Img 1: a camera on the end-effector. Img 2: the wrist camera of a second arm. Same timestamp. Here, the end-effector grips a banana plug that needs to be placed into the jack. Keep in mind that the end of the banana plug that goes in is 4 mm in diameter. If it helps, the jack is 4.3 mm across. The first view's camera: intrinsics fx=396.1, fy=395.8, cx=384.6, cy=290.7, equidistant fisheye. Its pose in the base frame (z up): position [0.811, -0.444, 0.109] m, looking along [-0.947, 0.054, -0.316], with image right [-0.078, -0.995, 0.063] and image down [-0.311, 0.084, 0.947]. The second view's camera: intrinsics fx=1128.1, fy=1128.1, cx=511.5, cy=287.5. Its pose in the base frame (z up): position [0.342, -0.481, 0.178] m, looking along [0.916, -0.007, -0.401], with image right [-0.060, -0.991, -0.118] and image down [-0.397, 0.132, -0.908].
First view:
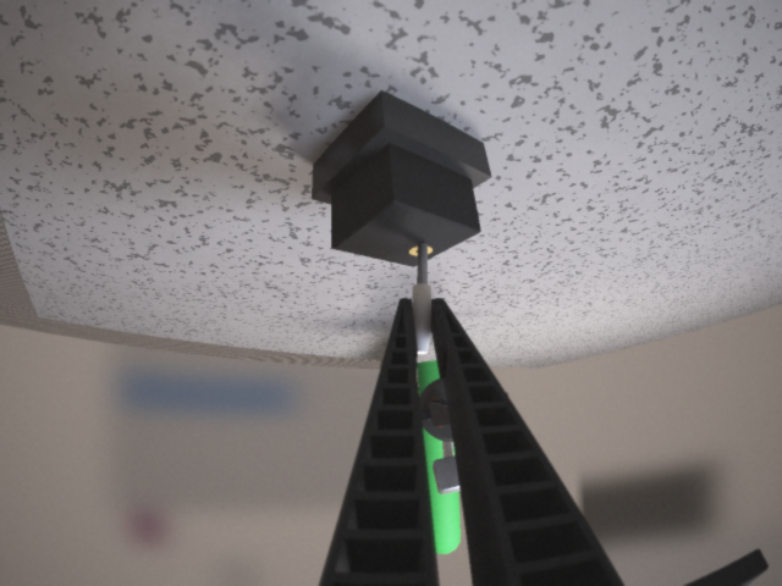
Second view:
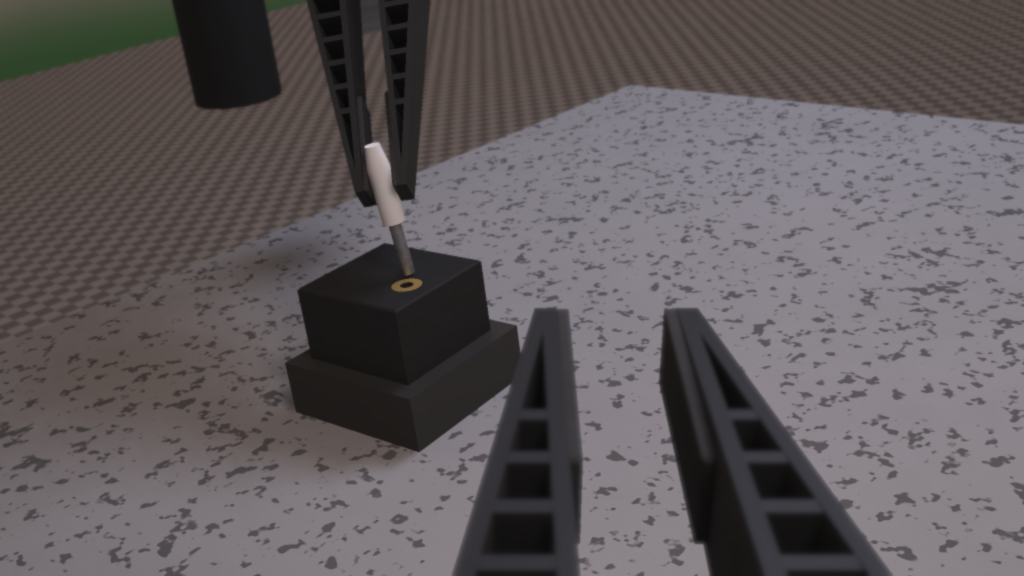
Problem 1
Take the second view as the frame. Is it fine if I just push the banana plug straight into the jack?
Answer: No. Tilt the banana plug's back end 6.1 degrees to the right, pivoting on its leading end. Shift the banana plug 1 mm to the left and 7 mm nearer to the camera. Then slide it straight in.

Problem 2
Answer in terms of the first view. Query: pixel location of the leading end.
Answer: (422, 243)

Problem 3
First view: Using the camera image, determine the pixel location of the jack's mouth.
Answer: (420, 250)

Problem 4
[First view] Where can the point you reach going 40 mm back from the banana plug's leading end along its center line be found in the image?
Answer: (420, 344)

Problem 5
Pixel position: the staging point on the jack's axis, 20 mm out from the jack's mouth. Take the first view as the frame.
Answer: (425, 297)

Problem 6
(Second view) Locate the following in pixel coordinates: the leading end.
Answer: (409, 274)

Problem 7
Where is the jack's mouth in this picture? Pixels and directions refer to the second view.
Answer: (406, 285)

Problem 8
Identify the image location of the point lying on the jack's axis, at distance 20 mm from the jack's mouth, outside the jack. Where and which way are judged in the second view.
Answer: (396, 224)

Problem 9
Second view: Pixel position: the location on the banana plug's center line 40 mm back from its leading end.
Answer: (374, 154)

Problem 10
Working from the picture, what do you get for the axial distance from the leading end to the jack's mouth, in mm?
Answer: 0 mm

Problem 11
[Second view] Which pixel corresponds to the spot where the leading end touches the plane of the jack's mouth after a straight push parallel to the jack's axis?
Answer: (409, 275)

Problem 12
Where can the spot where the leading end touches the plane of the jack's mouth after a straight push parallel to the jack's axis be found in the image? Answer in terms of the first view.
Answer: (422, 243)

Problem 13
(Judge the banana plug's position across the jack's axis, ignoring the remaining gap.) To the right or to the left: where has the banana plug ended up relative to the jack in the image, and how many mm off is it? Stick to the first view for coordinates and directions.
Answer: To the right, 1 mm

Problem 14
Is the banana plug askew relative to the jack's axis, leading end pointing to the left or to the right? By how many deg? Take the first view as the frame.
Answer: right, 6.1 degrees

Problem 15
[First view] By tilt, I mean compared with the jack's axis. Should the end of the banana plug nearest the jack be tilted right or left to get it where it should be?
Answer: left
